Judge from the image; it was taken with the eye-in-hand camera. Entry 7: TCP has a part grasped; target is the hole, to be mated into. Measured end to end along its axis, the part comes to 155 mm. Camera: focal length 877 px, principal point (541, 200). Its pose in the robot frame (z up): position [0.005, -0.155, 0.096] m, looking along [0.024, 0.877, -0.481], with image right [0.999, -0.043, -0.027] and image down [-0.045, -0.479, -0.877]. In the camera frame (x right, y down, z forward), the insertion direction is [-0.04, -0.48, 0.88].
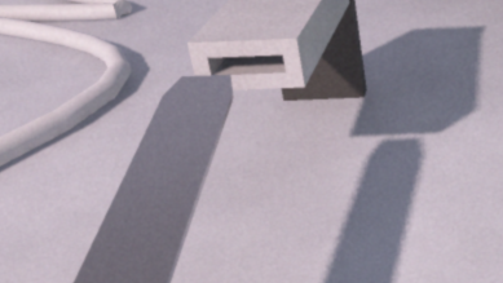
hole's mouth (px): (246, 65)
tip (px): (206, 76)
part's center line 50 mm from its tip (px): (143, 231)
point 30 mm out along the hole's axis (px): (204, 122)
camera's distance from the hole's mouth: 19.6 cm
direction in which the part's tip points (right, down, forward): [-0.12, -0.58, 0.81]
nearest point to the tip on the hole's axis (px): (231, 86)
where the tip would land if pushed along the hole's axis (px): (223, 55)
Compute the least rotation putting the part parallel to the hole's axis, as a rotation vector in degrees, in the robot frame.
[-7, 0, -4]
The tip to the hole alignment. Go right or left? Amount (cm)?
right, 0.45 cm
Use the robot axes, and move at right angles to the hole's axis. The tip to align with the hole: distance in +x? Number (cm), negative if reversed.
0.44
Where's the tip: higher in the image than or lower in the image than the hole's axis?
higher
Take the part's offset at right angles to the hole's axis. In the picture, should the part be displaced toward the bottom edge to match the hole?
Yes
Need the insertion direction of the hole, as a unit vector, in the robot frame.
[0.00, 1.00, 0.00]
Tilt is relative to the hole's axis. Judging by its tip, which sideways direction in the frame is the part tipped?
Left
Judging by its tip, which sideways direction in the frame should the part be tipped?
Right
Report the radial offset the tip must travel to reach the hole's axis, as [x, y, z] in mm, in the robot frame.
[4.4, 0.0, -2.3]
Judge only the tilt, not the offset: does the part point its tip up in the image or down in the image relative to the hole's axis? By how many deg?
up, 7°
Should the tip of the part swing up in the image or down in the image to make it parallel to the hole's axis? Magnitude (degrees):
down, 7°
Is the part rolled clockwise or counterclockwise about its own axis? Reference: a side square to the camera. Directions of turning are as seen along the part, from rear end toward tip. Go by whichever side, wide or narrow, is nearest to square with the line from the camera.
counterclockwise
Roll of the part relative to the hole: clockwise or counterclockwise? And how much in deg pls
clockwise, 2°
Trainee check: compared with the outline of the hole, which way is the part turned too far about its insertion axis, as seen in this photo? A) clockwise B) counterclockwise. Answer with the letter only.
A
